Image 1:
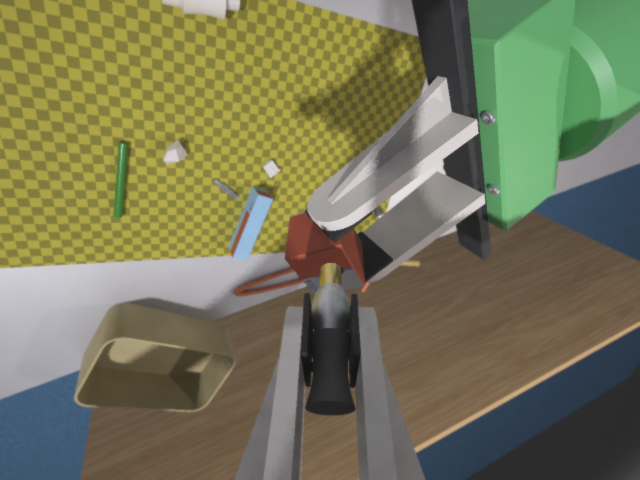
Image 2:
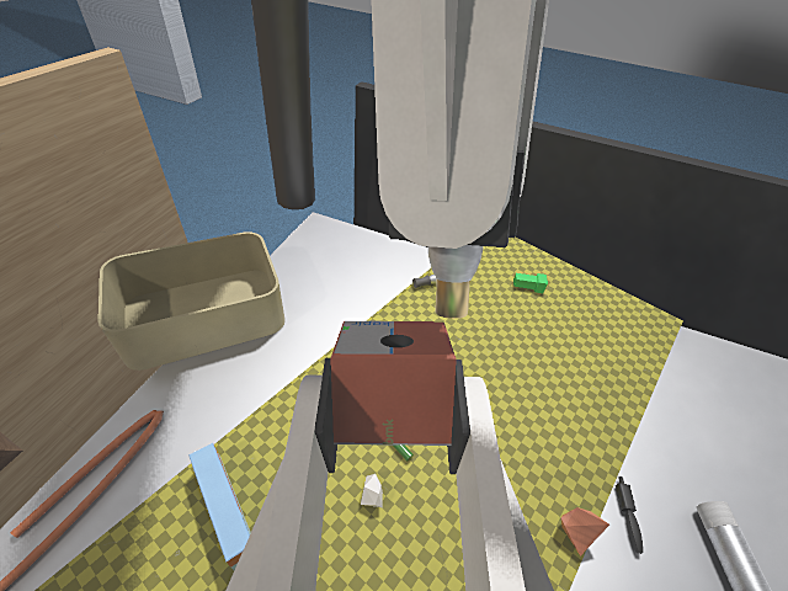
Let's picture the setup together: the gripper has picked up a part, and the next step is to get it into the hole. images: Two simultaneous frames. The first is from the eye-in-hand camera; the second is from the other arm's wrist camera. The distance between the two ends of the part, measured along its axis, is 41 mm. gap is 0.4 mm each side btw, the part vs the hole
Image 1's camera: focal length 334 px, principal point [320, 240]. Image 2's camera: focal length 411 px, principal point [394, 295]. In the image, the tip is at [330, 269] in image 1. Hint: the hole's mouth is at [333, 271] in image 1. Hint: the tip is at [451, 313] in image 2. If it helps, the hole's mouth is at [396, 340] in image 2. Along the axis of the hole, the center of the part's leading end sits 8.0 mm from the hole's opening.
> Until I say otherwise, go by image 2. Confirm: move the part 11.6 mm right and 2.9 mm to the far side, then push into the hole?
Not yet. That move goes the wrong way. Move the part 11.6 mm left and 2.9 mm to the far side. Then slide it straight in.
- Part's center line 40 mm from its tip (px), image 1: [330, 404]
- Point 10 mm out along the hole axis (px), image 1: [333, 294]
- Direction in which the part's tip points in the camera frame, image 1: [0.02, -0.75, 0.67]
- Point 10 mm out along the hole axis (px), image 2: [397, 298]
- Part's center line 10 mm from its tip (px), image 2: [454, 266]
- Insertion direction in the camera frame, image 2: [-0.01, 0.96, 0.29]
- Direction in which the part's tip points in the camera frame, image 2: [-0.01, 0.96, 0.29]
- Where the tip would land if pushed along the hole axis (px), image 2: [449, 348]
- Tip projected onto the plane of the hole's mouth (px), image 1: [330, 249]
